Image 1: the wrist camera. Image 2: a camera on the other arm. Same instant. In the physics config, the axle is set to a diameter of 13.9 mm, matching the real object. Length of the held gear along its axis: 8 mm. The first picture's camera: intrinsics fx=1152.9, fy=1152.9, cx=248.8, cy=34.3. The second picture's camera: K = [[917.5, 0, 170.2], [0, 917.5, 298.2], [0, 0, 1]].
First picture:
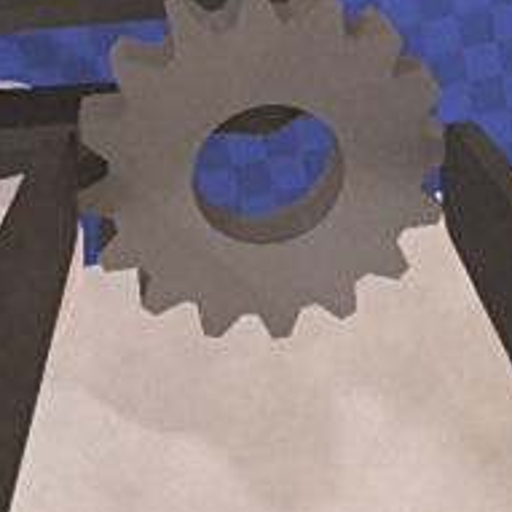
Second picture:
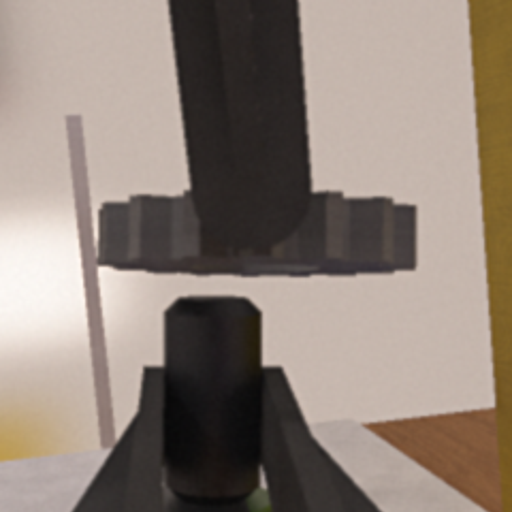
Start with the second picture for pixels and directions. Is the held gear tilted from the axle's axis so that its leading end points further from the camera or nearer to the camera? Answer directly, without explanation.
nearer
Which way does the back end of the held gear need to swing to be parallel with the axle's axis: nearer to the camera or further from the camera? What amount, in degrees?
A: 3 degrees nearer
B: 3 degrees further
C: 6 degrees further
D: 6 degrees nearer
D
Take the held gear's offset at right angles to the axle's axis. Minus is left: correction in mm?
-5.8 mm
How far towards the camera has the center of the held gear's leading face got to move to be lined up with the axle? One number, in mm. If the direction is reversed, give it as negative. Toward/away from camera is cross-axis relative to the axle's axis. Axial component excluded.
-0.1
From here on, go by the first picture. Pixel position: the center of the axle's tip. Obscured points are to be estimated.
x=254, y=89
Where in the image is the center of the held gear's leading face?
x=258, y=147
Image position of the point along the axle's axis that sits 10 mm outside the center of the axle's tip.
x=258, y=122
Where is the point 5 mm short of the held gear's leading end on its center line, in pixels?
x=265, y=165
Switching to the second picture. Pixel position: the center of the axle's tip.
x=213, y=297
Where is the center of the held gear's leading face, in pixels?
x=254, y=268
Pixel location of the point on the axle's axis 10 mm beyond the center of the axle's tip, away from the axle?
x=213, y=225
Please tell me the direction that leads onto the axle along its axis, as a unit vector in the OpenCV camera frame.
[0.00, 1.00, 0.08]
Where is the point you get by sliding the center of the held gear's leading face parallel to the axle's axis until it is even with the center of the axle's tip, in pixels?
x=254, y=298
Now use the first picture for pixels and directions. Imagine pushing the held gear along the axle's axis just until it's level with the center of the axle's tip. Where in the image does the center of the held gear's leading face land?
x=256, y=133
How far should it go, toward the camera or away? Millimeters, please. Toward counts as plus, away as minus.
+5.8 mm
